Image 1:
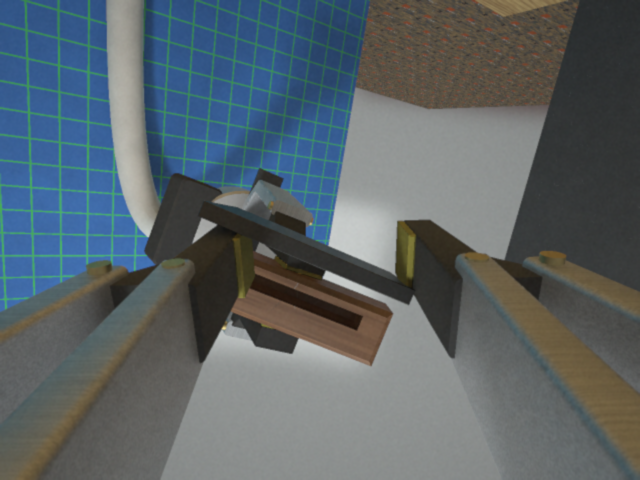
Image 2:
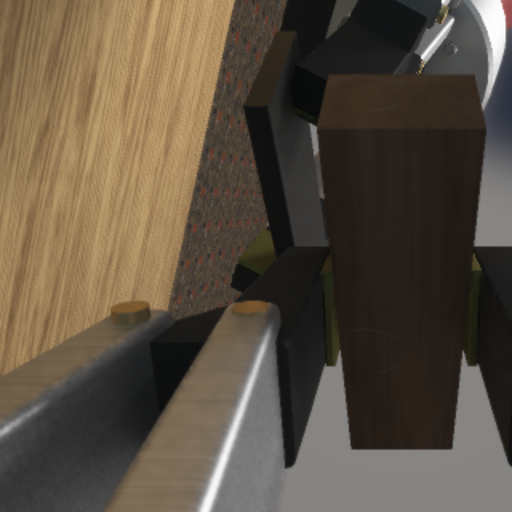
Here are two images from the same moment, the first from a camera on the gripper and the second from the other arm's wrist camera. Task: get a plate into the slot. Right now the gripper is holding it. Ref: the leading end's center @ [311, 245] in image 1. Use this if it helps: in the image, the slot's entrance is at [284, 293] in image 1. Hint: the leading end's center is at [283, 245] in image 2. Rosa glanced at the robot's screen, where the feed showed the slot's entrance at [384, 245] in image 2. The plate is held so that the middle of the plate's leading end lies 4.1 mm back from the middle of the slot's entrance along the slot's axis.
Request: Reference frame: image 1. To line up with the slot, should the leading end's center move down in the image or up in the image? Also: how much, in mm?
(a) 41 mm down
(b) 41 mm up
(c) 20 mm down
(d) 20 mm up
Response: c
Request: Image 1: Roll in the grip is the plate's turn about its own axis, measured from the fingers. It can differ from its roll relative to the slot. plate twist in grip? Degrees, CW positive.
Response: +24°
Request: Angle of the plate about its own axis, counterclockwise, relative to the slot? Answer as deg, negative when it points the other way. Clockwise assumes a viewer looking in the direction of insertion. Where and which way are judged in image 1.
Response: -1
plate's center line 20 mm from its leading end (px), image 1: [309, 248]
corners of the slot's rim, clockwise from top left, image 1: [210, 255], [363, 316], [357, 331], [204, 270]
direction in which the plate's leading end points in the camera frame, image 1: [0.01, -0.06, 1.00]
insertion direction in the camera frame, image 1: [0.01, -0.06, 1.00]
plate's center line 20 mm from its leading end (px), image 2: [295, 194]
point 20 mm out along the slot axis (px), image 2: [386, 192]
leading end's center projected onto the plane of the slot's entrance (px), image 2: [281, 257]
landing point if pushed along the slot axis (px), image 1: [312, 244]
